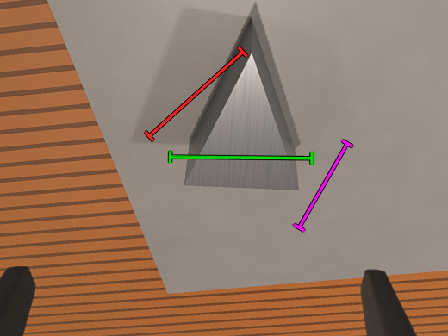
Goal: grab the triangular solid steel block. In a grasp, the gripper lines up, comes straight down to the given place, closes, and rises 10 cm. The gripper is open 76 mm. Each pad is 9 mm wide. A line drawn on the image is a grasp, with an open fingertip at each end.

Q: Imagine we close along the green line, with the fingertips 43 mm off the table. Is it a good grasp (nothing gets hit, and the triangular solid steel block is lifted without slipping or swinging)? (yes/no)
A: no
